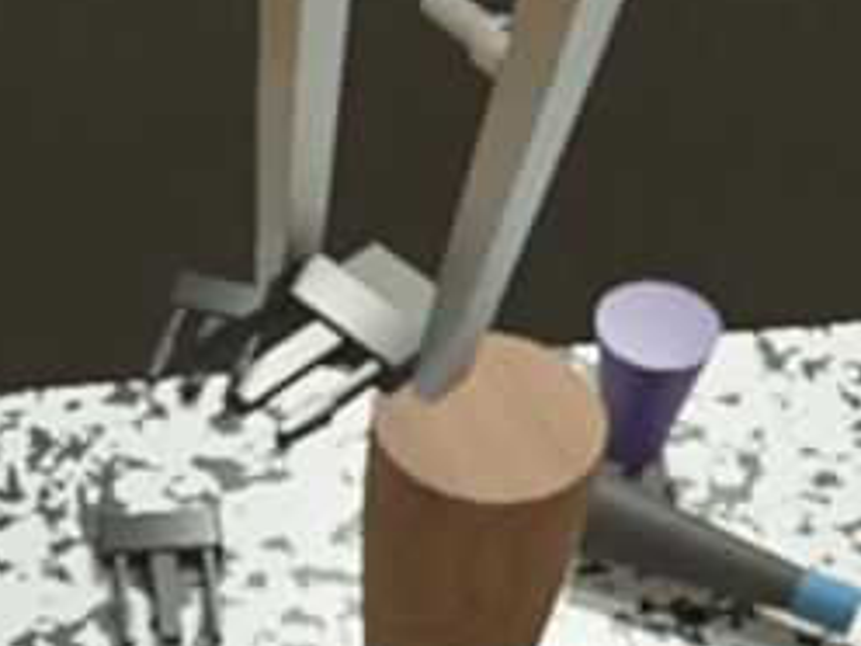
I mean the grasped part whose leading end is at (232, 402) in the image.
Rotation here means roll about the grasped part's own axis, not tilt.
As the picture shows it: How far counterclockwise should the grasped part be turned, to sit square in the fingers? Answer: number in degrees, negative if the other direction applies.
6
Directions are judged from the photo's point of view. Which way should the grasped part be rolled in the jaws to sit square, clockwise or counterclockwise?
Counterclockwise
